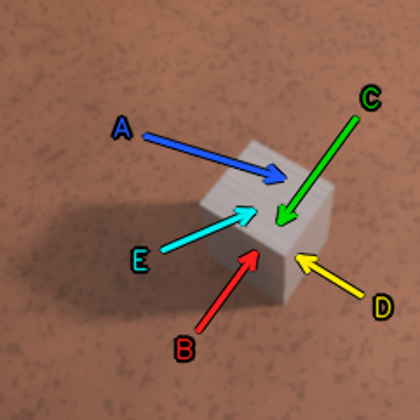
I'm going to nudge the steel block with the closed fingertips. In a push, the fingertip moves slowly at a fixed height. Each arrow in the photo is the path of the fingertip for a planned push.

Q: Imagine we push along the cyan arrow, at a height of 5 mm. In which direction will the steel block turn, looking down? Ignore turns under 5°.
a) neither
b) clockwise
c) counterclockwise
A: b
